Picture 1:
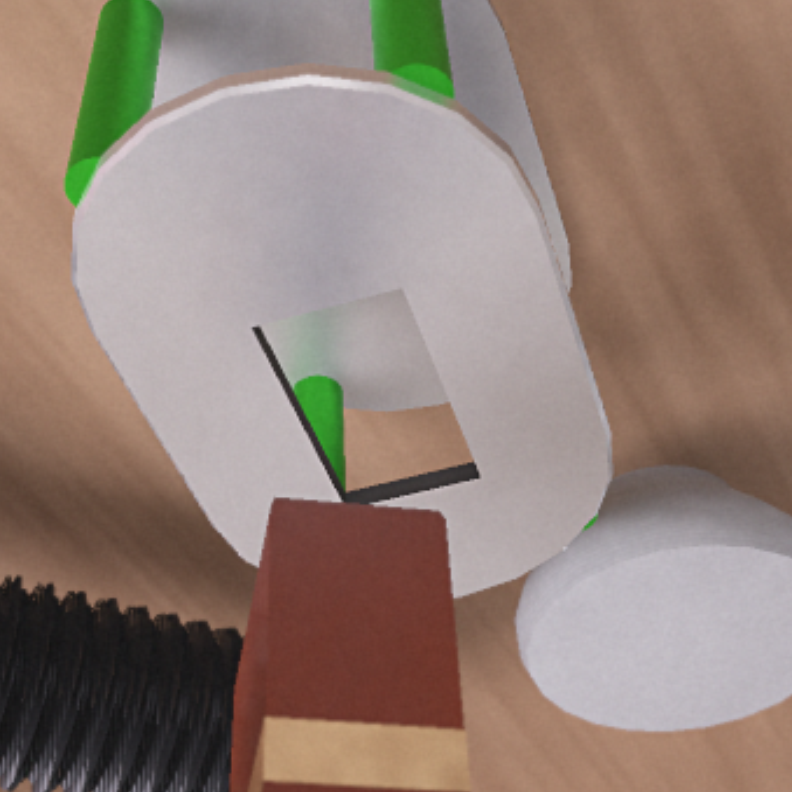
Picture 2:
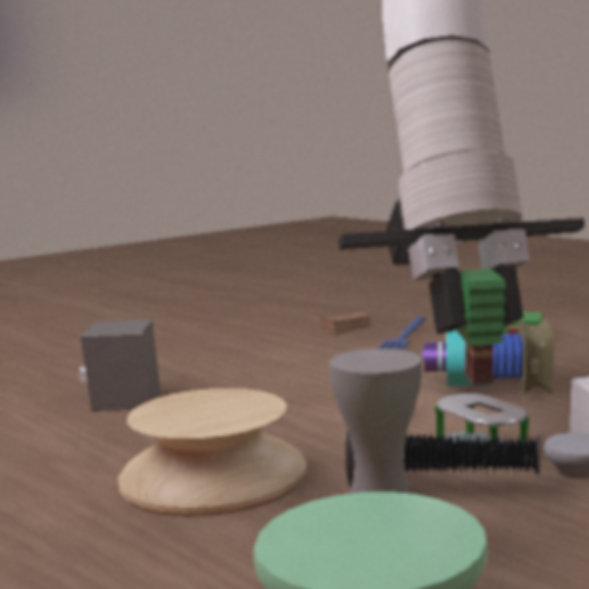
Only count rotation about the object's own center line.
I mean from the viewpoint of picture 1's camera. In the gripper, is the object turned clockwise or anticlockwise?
clockwise
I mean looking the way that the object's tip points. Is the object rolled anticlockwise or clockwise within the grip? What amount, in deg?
10° clockwise
